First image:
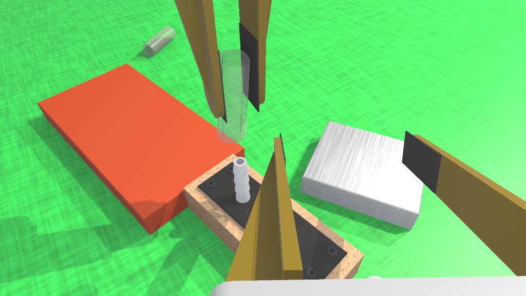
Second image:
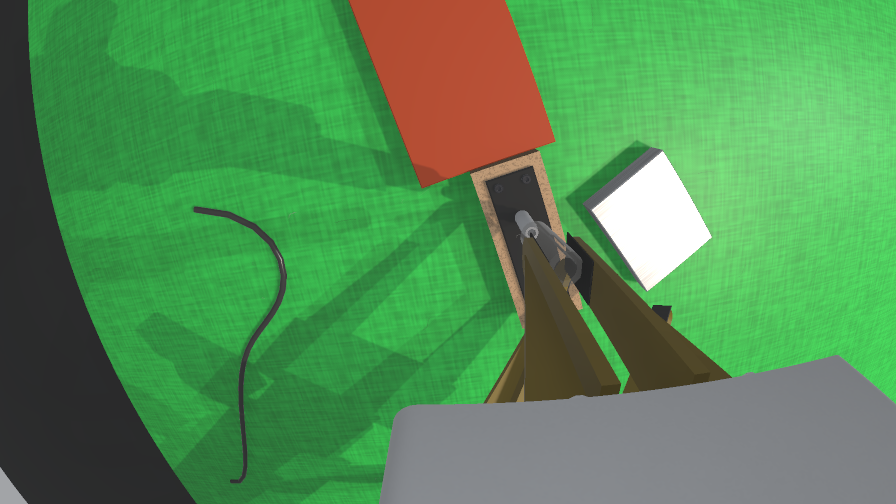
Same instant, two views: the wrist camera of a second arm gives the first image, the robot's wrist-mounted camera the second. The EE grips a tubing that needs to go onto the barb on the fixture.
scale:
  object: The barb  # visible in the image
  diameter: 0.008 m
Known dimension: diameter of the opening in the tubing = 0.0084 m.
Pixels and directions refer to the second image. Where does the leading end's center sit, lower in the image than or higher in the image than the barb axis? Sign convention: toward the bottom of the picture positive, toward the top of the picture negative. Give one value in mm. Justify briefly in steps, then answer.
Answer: Leading end at (535, 235), barb at (531, 233)
Gap along the axis ≈ 16.1 mm
Pushed straight on, it lands at (528, 225)
Its miss has a component of 7.6 px toward the top of the picture
Scale that way ≈ 2.08 px/mm
Offset = 7.6 / 2.08 = 3.7 mm
So: -3.7
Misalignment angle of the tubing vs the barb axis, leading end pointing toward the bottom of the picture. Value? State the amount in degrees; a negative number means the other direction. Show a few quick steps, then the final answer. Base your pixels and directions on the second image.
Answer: Leading end at (535, 235)
30 mm back along its center line: (557, 260)
If it were straight, that would be at (550, 260)
The difference has a component of 0.2 px toward the bottom of the picture
At about 2.63 px/mm, that's 0.2 / 2.63 = 0.1 mm
Its back end leans asin(0.1 / 30) = 0° that way
So: 0
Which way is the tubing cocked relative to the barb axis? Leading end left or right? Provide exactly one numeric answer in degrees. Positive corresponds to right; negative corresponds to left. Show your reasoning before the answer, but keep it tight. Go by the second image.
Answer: Leading end at (535, 235)
30 mm back along its center line: (557, 260)
If it were straight, that would be at (550, 260)
The difference has a component of 7.0 px right
At about 2.69 px/mm, that's 7.0 / 2.69 = 2.6 mm
Its back end leans asin(2.6 / 30) = 5° that way, so its leading end points left
So: -5
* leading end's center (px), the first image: (231, 133)
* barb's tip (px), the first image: (240, 161)
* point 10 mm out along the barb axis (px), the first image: (238, 147)
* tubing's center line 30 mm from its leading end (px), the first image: (232, 78)
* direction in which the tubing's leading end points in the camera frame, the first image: [-0.07, 0.72, 0.69]
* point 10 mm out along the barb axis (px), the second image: (535, 239)
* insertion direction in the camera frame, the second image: [0.00, -0.32, 0.95]
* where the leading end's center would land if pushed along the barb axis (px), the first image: (234, 157)
